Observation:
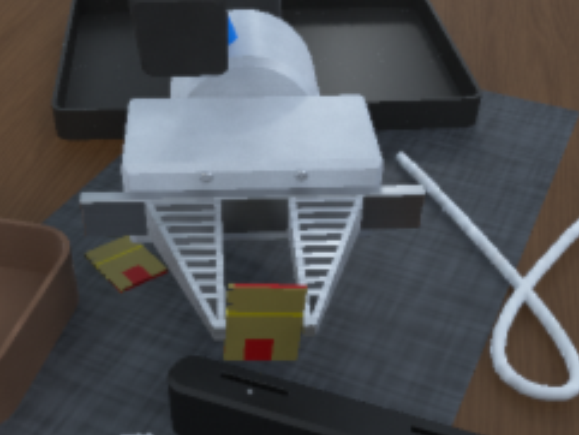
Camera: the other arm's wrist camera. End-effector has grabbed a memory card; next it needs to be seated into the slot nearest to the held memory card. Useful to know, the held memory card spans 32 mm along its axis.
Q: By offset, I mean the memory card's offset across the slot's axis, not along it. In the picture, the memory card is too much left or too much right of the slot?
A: Too much right
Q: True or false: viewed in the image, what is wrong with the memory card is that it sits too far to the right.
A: True
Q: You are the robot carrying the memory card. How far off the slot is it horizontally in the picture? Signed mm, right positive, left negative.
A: +1.8 mm
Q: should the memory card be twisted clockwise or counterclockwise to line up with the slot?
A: clockwise
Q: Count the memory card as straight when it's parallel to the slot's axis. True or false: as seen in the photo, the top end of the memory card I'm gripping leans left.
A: False
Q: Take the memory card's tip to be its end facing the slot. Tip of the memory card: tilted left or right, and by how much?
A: Left by 4°
